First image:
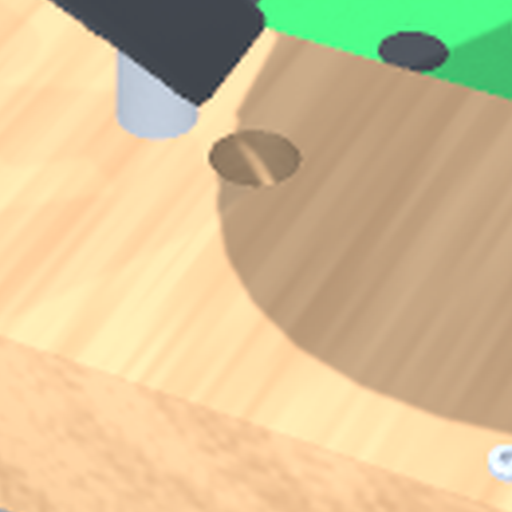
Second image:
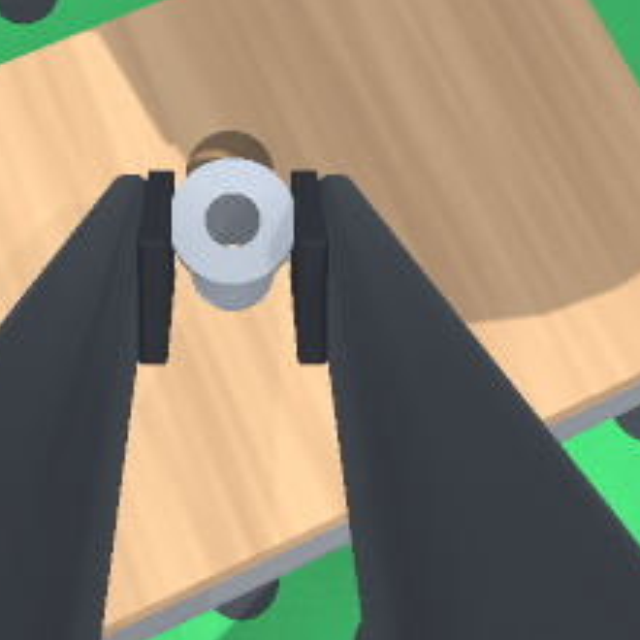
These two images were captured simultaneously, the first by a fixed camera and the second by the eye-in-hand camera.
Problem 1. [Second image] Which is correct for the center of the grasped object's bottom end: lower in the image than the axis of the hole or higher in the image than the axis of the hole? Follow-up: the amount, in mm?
Lower, 13.8 mm
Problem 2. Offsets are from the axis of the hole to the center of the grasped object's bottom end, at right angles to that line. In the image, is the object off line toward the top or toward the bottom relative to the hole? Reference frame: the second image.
Toward the bottom
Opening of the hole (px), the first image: [254, 157]
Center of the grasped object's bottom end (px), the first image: [157, 114]
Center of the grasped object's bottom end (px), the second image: [232, 269]
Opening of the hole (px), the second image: [229, 172]
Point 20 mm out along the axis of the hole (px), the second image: [229, 113]
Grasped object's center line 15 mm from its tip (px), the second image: [232, 230]
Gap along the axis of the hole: 12.4 mm
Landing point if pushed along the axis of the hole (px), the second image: [232, 296]
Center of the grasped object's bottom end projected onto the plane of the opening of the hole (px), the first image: [156, 209]
